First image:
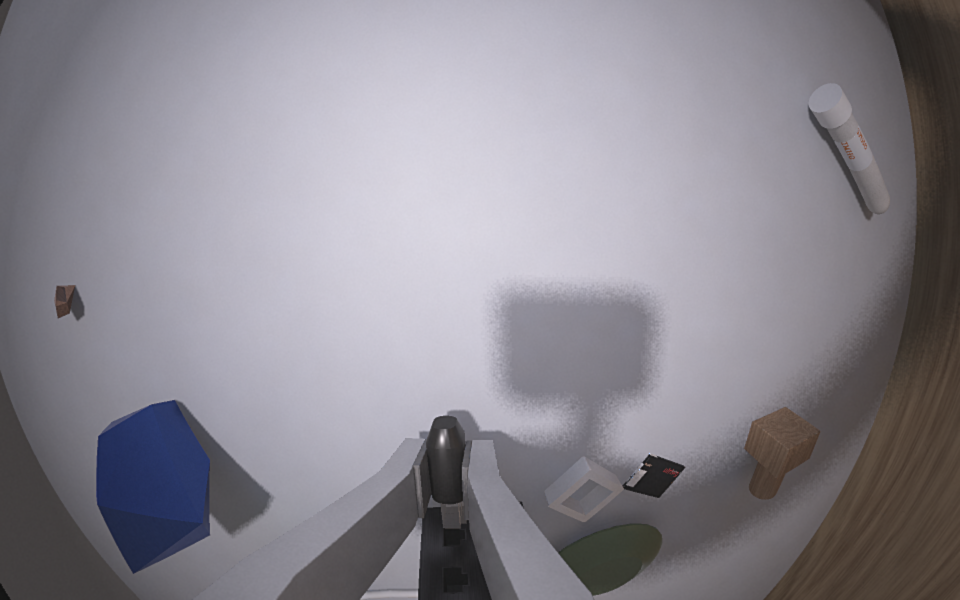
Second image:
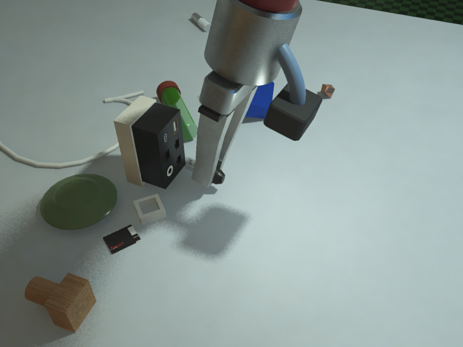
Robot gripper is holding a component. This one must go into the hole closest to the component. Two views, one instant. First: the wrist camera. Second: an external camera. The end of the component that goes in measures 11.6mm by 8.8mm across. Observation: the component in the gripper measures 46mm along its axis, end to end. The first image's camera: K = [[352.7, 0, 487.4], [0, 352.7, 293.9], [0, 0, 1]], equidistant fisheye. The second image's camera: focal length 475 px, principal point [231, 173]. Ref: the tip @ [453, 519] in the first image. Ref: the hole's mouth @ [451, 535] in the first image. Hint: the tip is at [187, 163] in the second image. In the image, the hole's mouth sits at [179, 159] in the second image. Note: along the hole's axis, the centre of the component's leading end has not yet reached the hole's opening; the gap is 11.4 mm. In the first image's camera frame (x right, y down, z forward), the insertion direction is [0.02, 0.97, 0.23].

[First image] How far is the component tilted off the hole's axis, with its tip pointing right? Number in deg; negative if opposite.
-1
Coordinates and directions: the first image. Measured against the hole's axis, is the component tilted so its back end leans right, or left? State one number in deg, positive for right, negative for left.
1
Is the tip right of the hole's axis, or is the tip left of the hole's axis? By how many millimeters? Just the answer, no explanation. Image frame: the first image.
1.5 mm right
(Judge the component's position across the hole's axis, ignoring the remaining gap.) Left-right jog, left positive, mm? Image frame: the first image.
1.5 mm
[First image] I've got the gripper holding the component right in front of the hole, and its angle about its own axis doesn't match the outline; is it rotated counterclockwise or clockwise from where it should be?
It's rotated 6° clockwise from where it should be.
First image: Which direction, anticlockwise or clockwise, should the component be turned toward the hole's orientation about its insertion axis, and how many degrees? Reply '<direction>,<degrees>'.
anticlockwise,6
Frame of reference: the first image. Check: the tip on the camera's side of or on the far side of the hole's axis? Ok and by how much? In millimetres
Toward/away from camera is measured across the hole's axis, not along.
0.7 mm to the camera's side
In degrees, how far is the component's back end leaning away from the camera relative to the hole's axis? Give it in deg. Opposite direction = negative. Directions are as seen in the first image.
9
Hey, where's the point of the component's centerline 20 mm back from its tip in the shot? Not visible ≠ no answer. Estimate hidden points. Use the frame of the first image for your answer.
[449, 481]
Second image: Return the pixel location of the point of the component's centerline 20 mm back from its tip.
[202, 170]
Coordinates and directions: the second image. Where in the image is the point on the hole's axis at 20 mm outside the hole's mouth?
[194, 164]
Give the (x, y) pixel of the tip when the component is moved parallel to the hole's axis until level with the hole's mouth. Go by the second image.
[178, 160]
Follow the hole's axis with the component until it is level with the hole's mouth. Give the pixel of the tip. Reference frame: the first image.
[455, 535]
